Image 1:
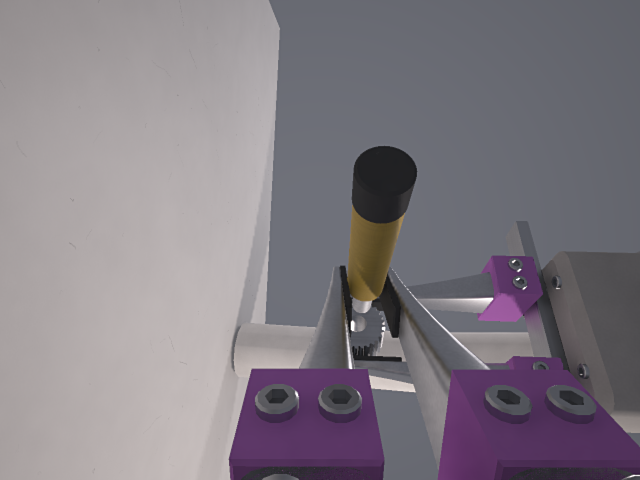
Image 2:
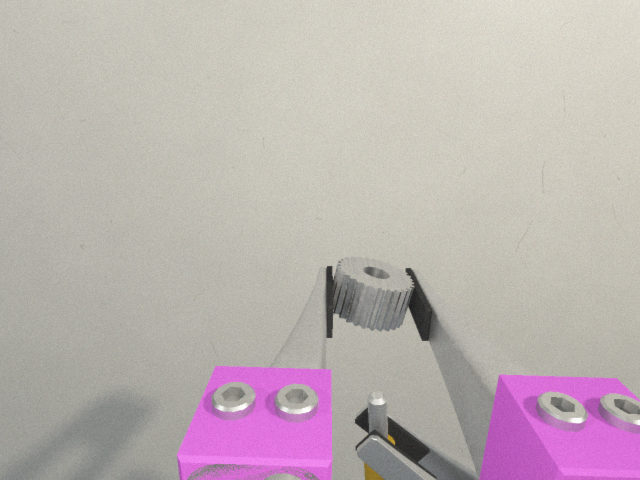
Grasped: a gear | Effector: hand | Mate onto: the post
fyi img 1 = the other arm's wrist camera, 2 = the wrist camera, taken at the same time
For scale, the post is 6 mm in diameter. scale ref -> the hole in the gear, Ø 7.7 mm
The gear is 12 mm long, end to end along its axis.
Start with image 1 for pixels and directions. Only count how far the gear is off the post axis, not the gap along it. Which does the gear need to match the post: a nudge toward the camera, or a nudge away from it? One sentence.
It needs a nudge toward the camera.
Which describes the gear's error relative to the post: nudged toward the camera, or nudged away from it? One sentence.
It's nudged away from the camera.
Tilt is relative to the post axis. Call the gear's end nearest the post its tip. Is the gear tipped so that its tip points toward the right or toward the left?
Its tip points toward the left.
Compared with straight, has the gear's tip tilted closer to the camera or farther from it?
Farther from the camera.
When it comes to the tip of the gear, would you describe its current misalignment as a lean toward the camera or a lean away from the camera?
Away
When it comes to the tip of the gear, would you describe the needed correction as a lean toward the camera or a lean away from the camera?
Toward
